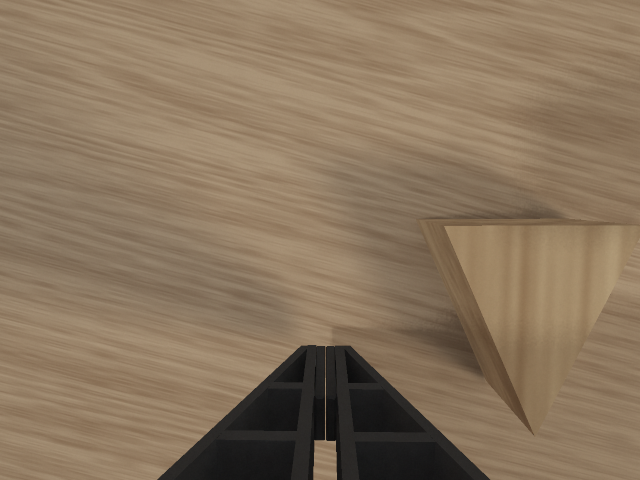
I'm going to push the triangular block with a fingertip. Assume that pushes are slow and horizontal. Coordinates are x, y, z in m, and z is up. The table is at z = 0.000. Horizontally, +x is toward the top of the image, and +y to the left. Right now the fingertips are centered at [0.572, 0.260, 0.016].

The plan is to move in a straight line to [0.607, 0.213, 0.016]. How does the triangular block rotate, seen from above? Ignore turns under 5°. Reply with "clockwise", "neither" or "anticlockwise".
clockwise

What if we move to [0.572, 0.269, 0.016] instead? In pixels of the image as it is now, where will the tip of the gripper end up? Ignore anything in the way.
[289, 361]
